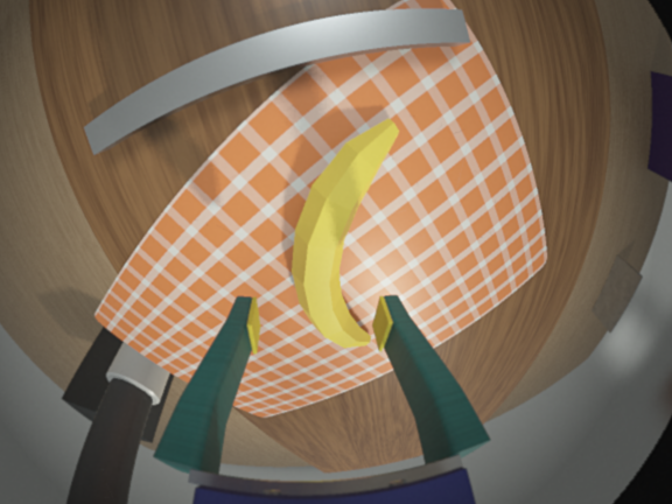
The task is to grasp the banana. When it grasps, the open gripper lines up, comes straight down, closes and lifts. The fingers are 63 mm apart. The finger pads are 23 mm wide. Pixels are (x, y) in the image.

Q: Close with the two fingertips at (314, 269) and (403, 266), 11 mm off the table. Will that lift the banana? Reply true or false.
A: false
